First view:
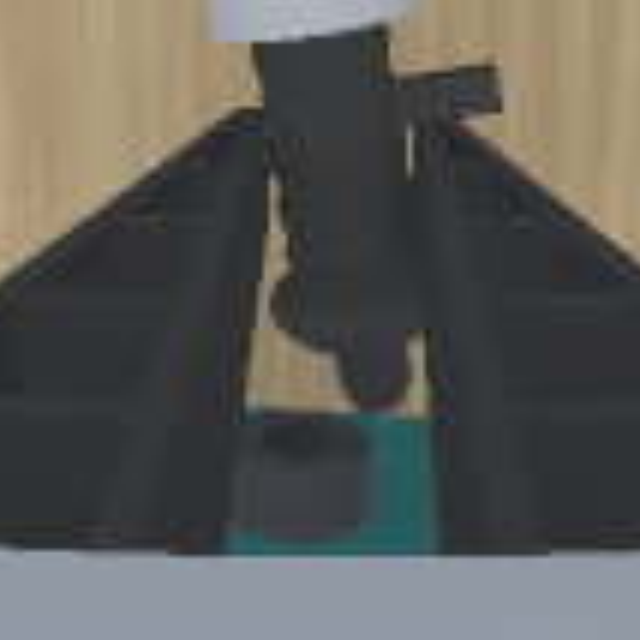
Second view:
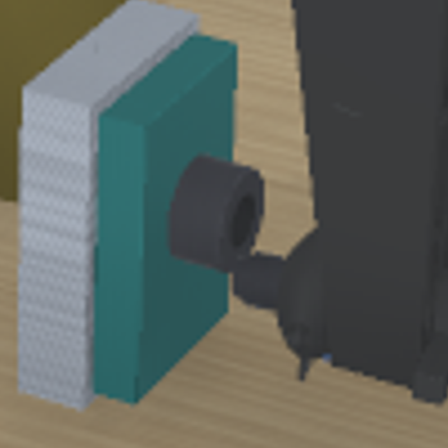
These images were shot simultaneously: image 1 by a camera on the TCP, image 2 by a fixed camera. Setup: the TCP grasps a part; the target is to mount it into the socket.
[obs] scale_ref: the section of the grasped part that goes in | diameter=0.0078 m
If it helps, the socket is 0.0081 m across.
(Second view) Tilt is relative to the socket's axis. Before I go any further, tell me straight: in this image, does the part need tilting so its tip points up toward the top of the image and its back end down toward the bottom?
Yes
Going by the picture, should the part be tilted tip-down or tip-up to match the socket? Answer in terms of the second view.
tip-up
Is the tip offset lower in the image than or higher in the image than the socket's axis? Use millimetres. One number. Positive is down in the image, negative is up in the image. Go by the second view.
7.6
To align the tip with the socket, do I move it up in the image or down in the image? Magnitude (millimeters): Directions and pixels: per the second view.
up, 7.6 mm
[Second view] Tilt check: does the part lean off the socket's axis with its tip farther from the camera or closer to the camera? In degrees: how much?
closer, 11°
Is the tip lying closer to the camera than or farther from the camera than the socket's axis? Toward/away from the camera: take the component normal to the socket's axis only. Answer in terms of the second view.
closer
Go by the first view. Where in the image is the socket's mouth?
x=298, y=439
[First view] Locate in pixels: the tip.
x=379, y=403
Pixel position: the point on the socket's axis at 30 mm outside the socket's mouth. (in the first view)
x=307, y=162
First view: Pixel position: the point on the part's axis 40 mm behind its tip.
x=317, y=29
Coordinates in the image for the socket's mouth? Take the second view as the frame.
x=242, y=221
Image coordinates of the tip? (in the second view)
x=234, y=274
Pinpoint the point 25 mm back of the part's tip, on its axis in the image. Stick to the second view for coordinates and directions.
x=409, y=312
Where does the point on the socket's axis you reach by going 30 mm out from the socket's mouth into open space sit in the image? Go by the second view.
x=438, y=275
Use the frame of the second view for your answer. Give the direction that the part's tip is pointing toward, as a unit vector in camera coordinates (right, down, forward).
[-0.95, -0.17, 0.27]
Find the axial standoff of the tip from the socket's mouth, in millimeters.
2.8 mm
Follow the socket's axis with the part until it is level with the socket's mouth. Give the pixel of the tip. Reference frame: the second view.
x=216, y=269
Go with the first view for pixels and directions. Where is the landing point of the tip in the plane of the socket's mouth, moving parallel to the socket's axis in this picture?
x=378, y=427
